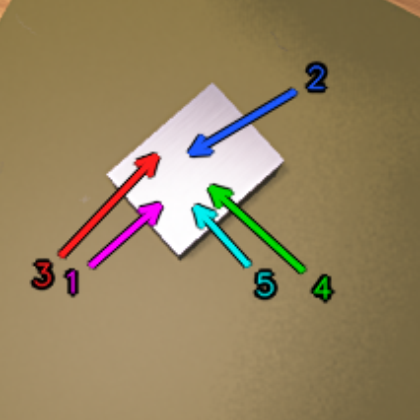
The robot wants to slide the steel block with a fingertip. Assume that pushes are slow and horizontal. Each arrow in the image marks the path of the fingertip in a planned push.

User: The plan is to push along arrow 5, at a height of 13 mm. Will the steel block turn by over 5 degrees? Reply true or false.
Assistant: true
